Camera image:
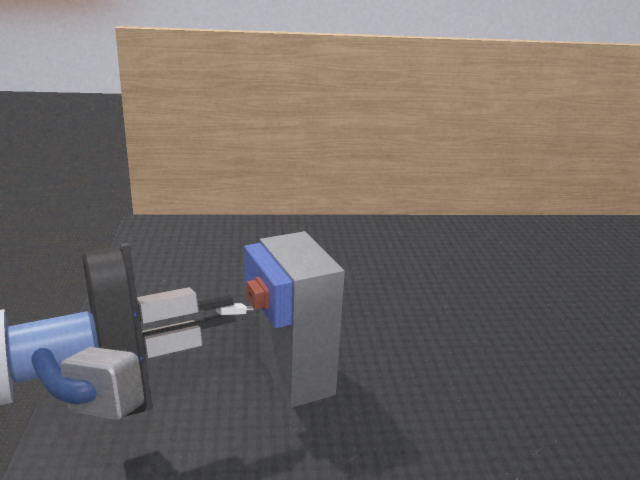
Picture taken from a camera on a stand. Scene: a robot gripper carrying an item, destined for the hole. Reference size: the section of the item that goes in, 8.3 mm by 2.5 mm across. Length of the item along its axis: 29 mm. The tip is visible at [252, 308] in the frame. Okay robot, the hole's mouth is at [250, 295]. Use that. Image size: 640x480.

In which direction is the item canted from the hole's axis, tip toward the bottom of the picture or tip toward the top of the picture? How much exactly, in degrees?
9° down
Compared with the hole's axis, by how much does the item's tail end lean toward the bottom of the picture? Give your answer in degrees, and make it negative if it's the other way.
-9
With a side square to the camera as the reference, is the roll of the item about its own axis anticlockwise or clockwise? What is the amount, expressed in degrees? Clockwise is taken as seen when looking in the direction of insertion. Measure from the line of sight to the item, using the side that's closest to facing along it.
Can't tell exactly from this view: somewhere between 51° clockwise and 5° clockwise. A closer look or another angle would help.
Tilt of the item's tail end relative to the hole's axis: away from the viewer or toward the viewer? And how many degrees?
7° toward
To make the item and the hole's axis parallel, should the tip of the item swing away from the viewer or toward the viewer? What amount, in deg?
7° toward
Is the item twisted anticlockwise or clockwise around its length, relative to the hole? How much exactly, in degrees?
Hard to tell from this view: probably between 2° clockwise and 44° anticlockwise. I'd look again from closer, or from another side.
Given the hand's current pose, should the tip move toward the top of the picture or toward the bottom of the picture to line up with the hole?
Up
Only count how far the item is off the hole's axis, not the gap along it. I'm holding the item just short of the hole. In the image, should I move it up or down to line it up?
up
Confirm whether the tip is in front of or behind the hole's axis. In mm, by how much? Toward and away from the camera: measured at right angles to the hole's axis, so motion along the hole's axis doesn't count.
Hard to tell from this view: probably between 9.0 mm in front and 4.0 mm behind. A closer look or another angle would help.
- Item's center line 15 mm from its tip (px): [234, 309]
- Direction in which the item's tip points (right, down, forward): [0.87, 0.02, 0.49]
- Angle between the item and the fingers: 11°
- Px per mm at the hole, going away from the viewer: 0.3
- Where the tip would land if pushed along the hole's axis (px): [254, 307]
